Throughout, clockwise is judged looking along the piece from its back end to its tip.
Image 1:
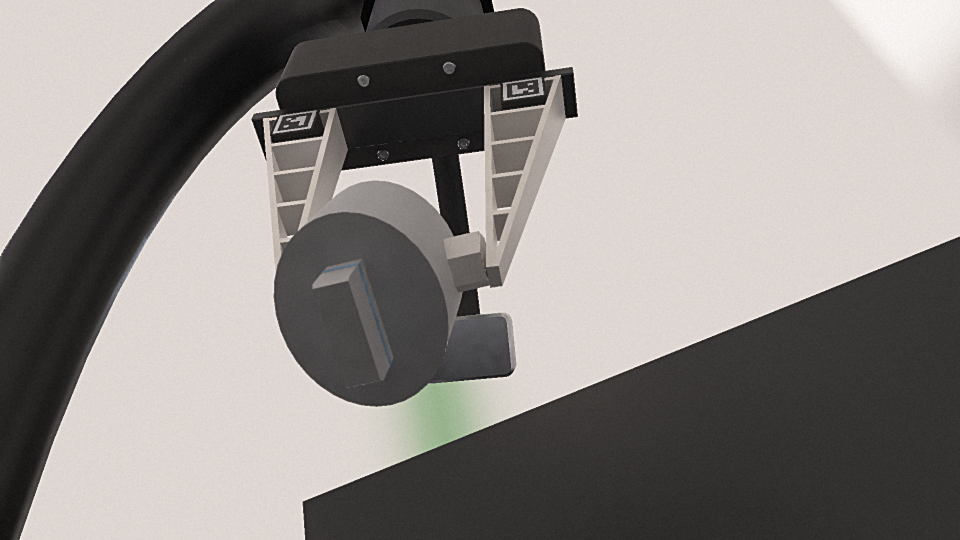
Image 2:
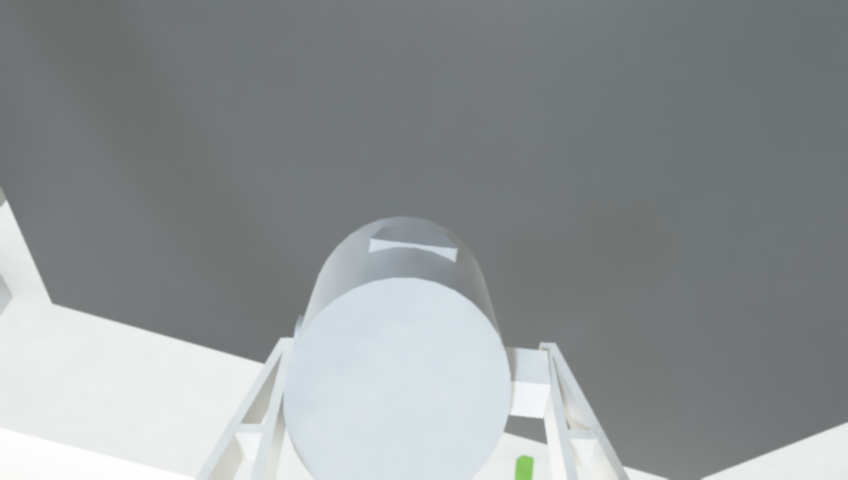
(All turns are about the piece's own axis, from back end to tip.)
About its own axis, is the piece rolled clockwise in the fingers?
yes

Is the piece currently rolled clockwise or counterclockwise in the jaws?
clockwise
